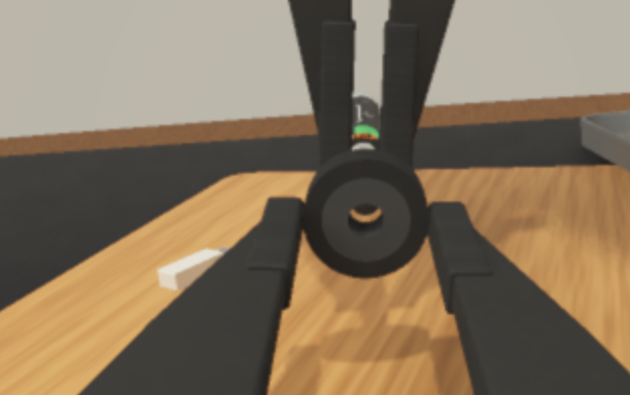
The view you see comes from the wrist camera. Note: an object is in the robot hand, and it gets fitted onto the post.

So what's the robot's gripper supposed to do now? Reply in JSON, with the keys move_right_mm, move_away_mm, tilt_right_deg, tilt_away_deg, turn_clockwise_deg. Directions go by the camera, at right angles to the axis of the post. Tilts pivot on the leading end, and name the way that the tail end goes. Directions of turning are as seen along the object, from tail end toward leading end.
{"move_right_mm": 0.0, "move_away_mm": -0.1, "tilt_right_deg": 0, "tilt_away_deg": -1, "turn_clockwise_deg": 0}
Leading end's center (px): (365, 205)
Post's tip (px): (365, 201)
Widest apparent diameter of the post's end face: 31 px
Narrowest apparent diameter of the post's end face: 29 px
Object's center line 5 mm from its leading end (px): (365, 213)
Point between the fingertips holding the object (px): (365, 217)
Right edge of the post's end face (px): (380, 200)
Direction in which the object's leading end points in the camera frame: [0.02, -0.26, 0.97]
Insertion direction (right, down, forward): [0.01, -0.25, 0.97]
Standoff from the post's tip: 3 mm
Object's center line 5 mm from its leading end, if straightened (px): (365, 213)
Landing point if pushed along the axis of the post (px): (365, 201)
